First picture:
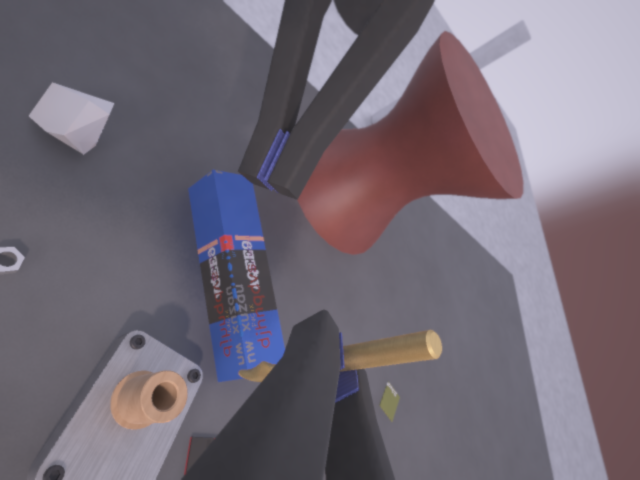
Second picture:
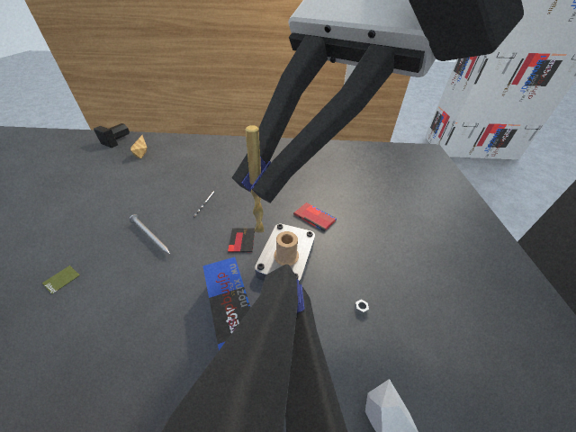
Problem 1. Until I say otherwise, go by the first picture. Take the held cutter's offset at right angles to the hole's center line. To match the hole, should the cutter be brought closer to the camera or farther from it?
Closer
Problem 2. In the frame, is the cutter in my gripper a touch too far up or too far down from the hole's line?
up
